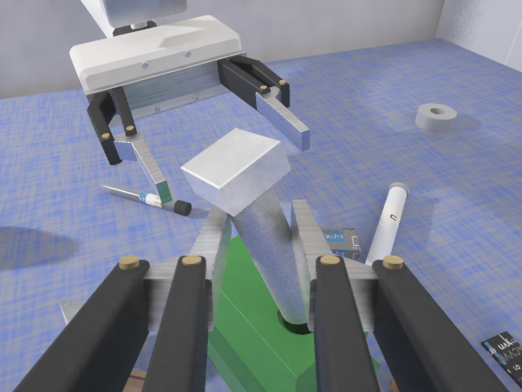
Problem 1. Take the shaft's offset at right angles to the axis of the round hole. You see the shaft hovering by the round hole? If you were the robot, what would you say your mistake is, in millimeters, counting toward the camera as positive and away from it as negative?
+1.1 mm
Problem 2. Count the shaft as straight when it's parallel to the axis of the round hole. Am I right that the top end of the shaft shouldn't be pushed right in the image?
No
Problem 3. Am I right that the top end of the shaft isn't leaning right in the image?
Yes
